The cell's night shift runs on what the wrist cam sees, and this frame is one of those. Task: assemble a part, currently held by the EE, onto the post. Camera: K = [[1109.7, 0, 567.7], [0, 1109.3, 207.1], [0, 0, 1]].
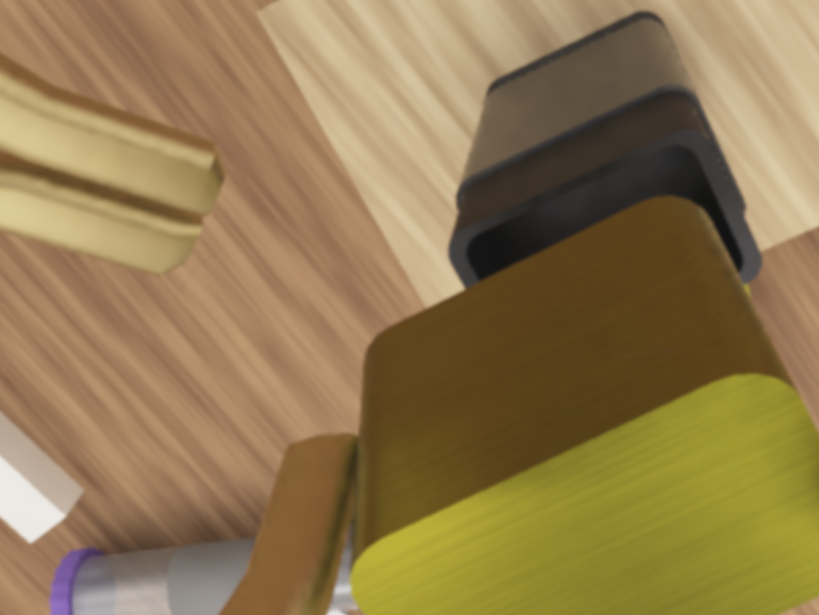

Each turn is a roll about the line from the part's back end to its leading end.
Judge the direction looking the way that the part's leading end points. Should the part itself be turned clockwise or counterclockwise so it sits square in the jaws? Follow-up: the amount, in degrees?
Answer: 23.7° clockwise
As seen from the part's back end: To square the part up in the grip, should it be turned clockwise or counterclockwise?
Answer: Clockwise
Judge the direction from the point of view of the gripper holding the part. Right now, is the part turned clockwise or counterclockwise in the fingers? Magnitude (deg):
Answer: 23.7° counterclockwise
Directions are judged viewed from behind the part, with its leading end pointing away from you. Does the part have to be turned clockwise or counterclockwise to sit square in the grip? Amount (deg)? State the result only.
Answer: 23.7° clockwise
